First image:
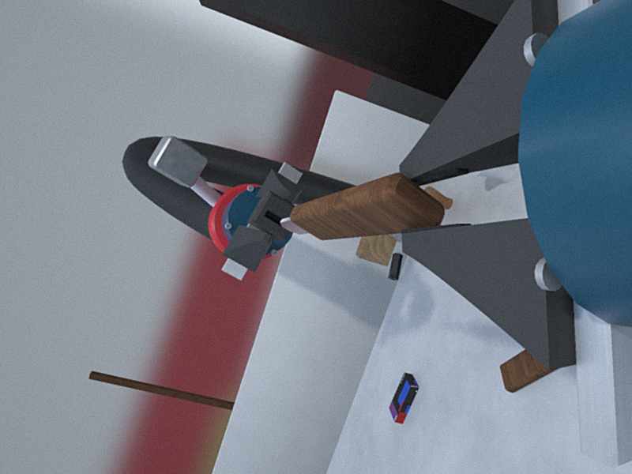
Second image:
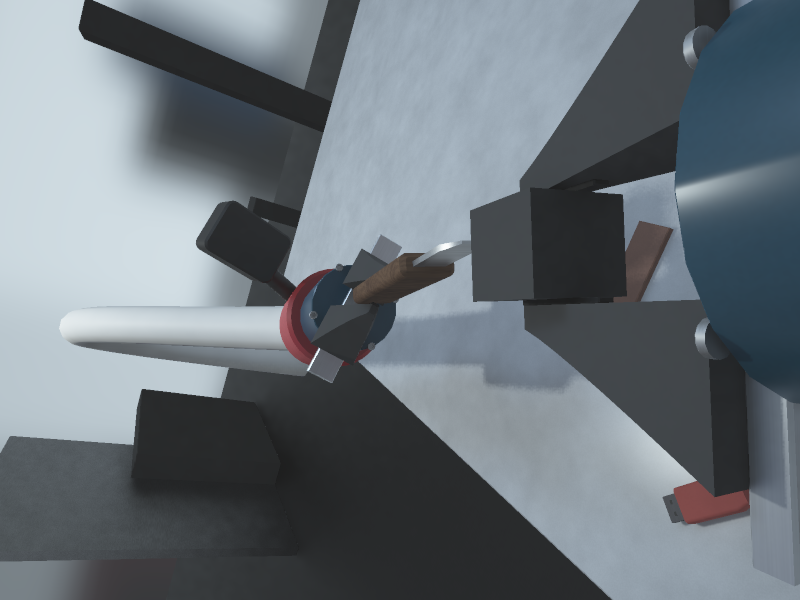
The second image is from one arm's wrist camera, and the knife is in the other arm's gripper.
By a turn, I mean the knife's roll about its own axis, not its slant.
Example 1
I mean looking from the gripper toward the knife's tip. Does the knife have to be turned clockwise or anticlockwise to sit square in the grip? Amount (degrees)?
anticlockwise, 30.9°
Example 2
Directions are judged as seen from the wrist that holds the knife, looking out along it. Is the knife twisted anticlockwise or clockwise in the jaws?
clockwise
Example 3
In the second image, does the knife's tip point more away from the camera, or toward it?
toward
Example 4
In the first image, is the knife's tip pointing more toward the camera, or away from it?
away
